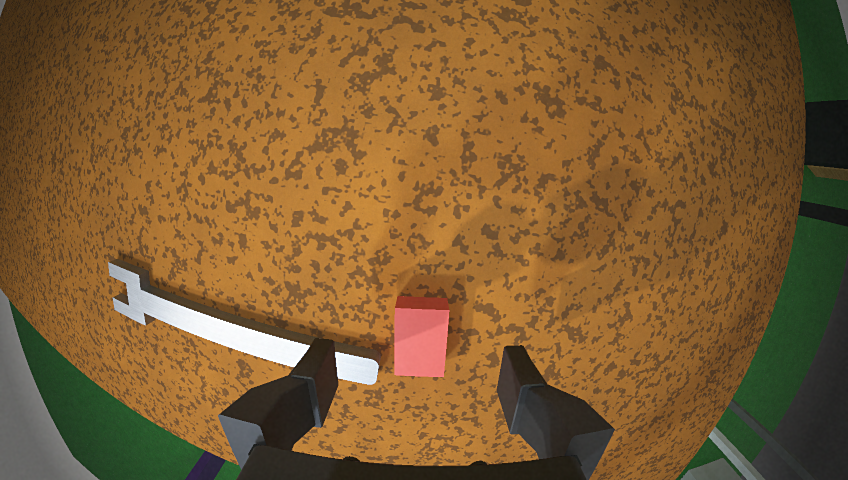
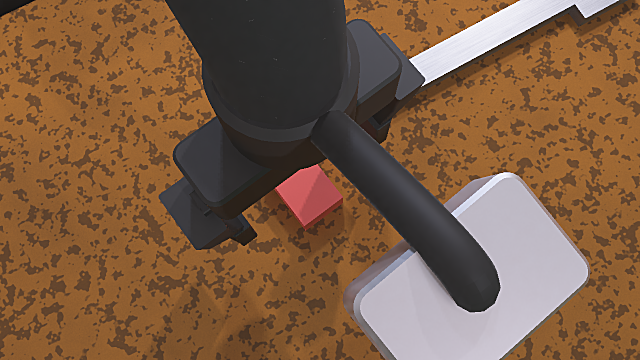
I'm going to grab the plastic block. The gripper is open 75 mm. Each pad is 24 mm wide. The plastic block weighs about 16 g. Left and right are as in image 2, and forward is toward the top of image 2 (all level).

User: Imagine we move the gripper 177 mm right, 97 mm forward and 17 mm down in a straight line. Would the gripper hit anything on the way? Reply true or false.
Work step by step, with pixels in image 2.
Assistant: Path of the gripper's tip: (301, 172) to (608, 15)
Height above the table: 40 mm to 23 mm
Nothing is in the way.
Answer: false
